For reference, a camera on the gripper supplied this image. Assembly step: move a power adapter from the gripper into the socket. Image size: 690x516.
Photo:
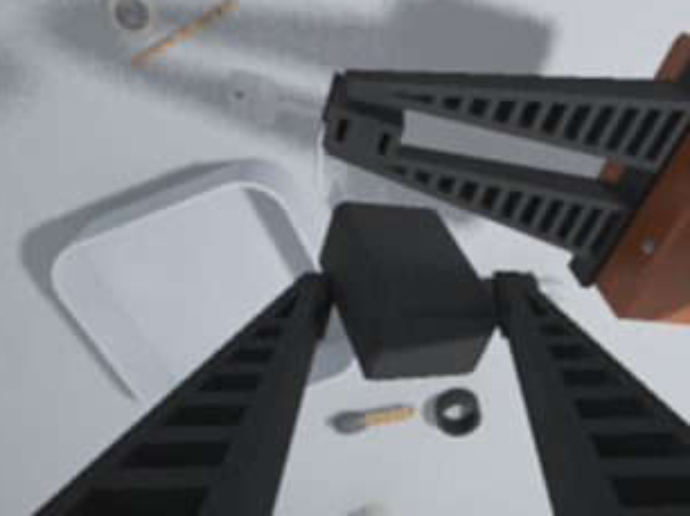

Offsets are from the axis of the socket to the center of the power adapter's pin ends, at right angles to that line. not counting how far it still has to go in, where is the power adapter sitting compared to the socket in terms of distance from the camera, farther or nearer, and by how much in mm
farther, 1.7 mm

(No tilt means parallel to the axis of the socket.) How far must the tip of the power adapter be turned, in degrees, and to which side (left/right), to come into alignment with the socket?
19 degrees, right

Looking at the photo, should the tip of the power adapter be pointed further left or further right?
It should be pointed further right.

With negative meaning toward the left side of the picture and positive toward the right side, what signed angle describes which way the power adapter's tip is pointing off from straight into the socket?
-19°

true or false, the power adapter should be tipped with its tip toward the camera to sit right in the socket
false

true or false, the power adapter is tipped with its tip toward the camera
true

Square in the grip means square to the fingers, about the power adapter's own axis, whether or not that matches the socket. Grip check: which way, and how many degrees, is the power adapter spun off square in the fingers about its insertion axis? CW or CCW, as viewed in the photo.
CW 19°
